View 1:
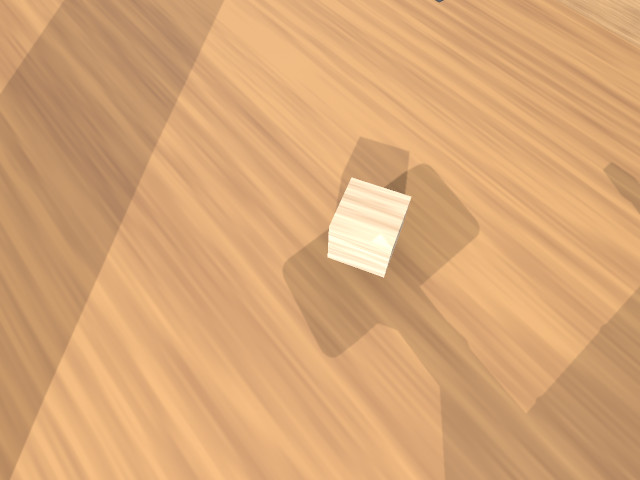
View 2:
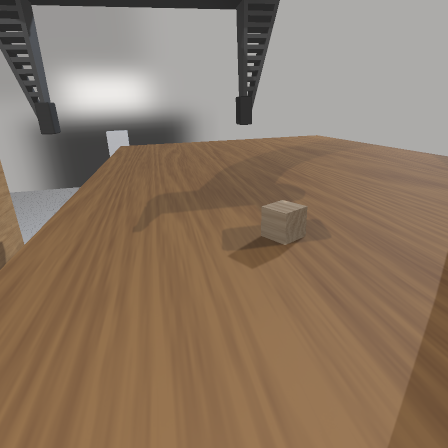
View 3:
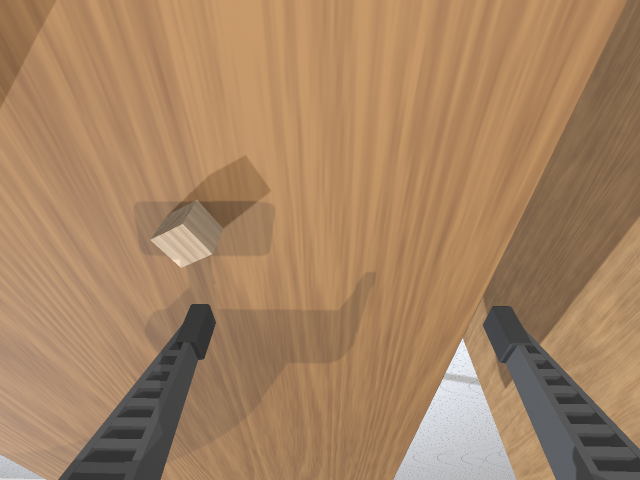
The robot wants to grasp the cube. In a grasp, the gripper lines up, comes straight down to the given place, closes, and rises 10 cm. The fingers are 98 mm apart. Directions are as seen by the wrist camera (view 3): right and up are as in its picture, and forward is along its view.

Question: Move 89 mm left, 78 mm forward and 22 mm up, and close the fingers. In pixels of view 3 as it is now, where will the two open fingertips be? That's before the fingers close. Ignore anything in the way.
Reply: [111, 247] and [271, 248]

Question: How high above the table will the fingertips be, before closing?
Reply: 10 mm

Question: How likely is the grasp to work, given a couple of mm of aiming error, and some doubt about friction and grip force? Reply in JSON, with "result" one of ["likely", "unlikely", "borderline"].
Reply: {"result": "unlikely"}

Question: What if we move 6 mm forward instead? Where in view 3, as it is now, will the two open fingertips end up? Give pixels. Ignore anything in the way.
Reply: [219, 309] and [477, 311]

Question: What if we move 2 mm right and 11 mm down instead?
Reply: [218, 344] and [491, 347]

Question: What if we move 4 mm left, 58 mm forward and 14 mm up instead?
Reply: [242, 263] and [422, 264]

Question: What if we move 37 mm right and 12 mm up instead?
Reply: [314, 281] and [589, 282]
